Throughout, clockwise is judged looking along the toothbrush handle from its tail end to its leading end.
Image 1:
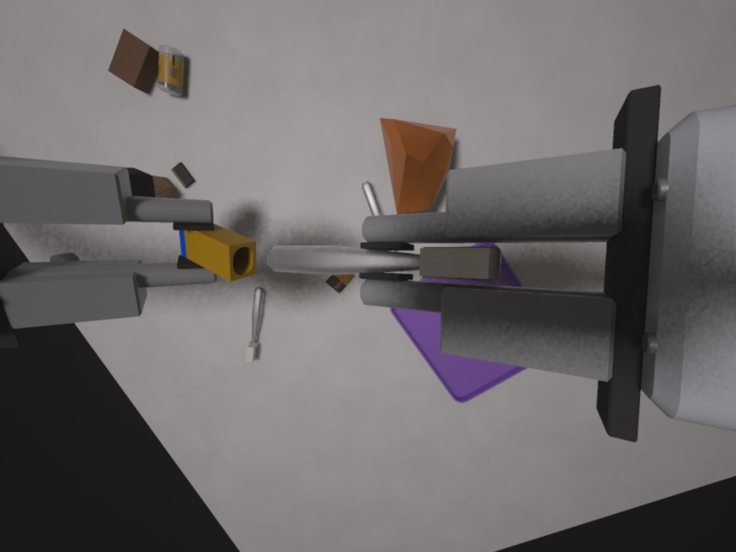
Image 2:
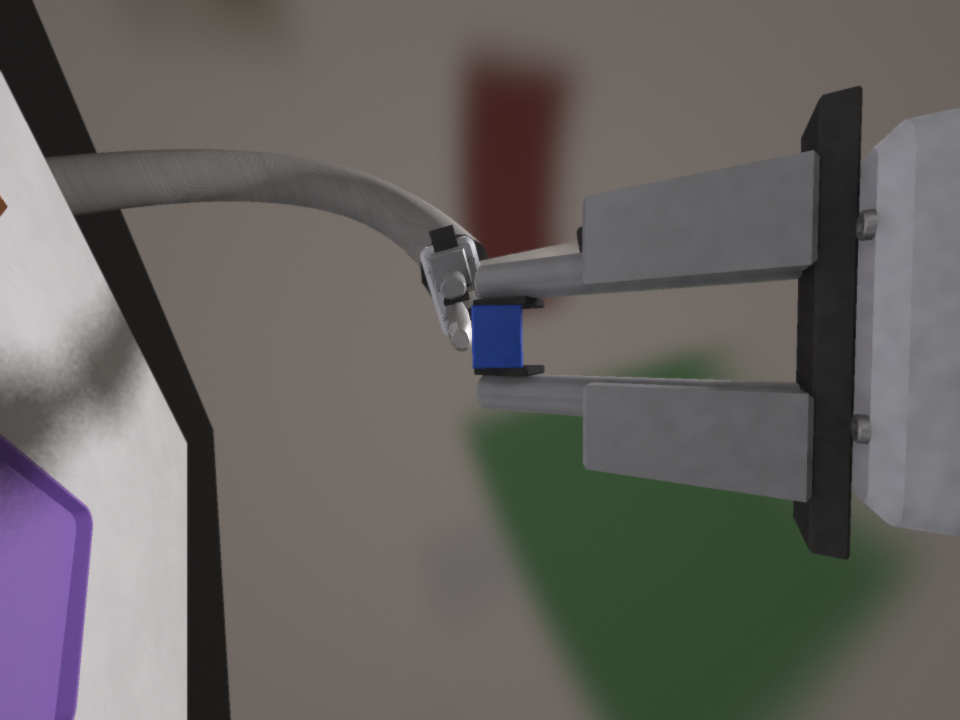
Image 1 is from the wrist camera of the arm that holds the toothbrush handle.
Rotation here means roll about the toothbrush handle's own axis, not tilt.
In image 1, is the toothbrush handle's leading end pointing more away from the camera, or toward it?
Away
